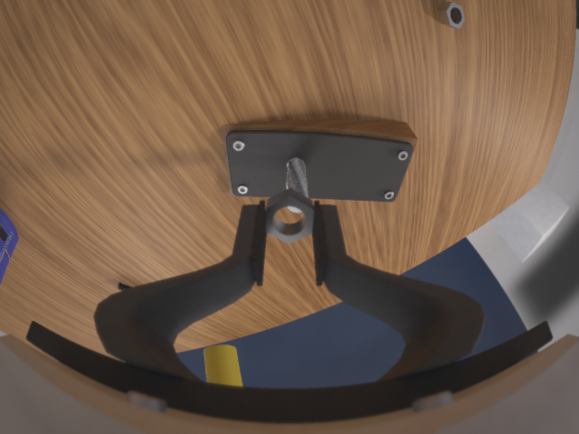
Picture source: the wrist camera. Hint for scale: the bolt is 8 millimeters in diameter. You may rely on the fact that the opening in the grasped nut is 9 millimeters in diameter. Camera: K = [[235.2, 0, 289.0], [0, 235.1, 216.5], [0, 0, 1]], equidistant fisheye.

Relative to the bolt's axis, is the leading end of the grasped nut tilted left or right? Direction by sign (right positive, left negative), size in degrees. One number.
0

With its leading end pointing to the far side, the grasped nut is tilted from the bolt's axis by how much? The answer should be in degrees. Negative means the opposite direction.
16

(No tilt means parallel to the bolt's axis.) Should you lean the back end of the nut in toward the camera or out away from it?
away

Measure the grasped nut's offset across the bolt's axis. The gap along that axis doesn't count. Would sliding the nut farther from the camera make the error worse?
No

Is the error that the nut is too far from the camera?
No

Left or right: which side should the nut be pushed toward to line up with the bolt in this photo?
right

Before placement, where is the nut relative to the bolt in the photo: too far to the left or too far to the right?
It's too far to the left.
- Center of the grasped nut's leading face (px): (289, 210)
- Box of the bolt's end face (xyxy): [286, 196, 308, 213]
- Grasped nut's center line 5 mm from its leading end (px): (289, 218)
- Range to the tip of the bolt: 8.1 cm
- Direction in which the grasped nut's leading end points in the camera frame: [0.01, -0.47, 0.88]
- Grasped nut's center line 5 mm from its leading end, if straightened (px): (289, 222)
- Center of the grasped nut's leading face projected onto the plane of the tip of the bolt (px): (289, 191)
